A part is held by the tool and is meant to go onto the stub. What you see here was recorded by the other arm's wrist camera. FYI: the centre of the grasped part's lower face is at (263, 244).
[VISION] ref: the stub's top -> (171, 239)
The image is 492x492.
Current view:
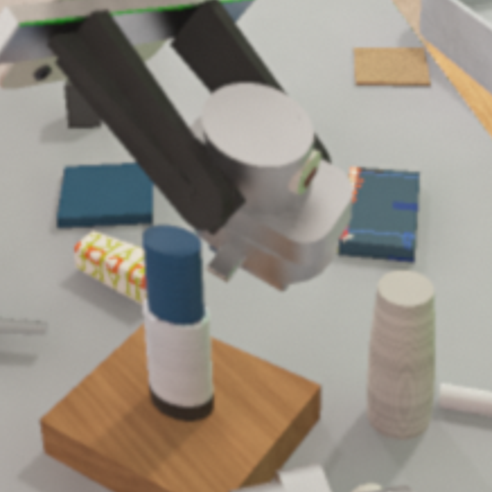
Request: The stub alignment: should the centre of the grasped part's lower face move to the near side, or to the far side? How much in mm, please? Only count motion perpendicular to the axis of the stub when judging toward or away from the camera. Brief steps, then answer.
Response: Bottom at (263, 244), stub at (171, 239)
Gap along the axis ≈ 5.6 mm
Pushed straight on, it lands at (263, 262)
Its miss has a component of 26.5 px to the near side
Scale that way ≈ 2.31 px/mm
Offset = 26.5 / 2.31 = 11.5 mm
Final answer: 11.5 mm to the far side
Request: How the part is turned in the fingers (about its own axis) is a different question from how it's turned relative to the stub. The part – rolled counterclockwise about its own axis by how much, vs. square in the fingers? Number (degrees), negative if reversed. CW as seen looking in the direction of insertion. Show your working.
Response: Across its bottom, its midline runs from (225, 223) to (302, 267)
Square in the fingers, that would run from (230, 218) to (298, 272)
So it's rolled about 9° counterclockwise
Final answer: 9
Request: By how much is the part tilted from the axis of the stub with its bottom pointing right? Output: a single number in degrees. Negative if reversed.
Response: 2
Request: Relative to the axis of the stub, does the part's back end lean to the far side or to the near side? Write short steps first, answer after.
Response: If it were straight, the part would be seen about 54° from end-on
It's seen about 28° from end-on
Its back end leans 54 - 28 = 26° to the near side, so its bottom points to the far side
Final answer: Near side
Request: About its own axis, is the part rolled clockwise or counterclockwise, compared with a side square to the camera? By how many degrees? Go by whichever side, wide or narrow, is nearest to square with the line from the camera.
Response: 35° clockwise
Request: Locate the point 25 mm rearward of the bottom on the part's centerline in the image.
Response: (260, 193)
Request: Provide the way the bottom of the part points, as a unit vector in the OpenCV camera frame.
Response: [0.08, 0.62, 0.78]
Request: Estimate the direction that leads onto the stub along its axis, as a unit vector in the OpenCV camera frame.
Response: [0.04, 0.89, 0.44]
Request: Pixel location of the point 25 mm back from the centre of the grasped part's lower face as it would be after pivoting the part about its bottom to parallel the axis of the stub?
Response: (262, 161)
